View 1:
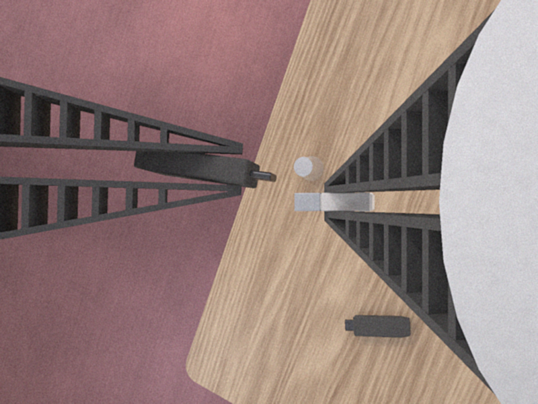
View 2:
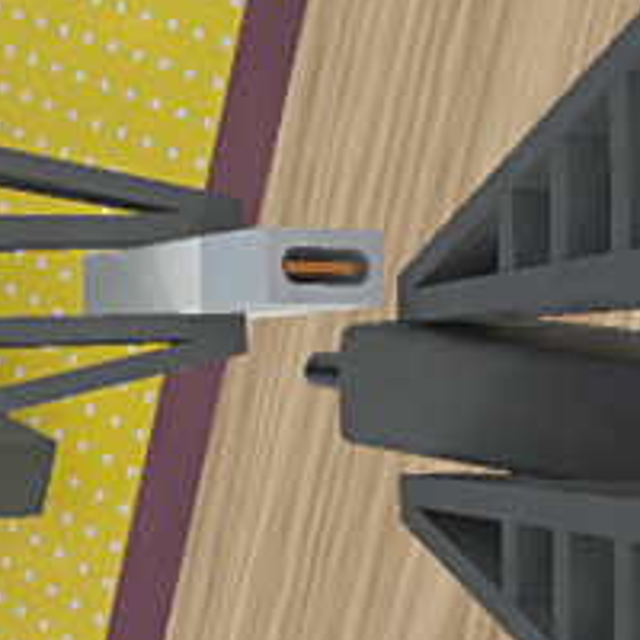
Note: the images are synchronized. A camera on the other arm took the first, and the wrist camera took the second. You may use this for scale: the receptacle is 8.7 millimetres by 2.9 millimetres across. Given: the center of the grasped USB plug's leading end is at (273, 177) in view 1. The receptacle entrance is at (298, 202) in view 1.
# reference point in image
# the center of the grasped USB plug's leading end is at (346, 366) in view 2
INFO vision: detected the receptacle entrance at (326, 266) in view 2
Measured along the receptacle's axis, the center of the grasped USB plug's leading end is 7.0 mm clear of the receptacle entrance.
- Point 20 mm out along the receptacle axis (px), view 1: (239, 202)
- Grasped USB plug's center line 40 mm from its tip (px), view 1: (160, 161)
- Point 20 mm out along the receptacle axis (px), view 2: (520, 242)
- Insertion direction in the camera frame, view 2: [-0.59, 0.03, 0.81]
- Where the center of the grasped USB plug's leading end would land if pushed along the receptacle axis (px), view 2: (283, 371)
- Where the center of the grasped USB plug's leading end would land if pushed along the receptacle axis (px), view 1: (295, 177)
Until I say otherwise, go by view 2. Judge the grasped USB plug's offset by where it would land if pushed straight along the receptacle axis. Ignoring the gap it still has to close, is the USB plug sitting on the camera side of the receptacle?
Yes
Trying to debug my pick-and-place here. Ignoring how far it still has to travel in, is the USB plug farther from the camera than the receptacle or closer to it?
Closer
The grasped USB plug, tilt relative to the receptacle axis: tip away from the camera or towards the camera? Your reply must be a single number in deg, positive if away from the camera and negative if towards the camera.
+1
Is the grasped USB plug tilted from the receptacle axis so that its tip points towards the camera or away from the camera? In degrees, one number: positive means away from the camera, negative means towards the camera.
+1
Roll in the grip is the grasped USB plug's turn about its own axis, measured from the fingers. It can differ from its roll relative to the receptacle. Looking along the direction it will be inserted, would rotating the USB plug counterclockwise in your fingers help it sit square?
No
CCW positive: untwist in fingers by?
-4°
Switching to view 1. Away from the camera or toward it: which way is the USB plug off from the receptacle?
toward
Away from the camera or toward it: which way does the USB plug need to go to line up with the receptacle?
away
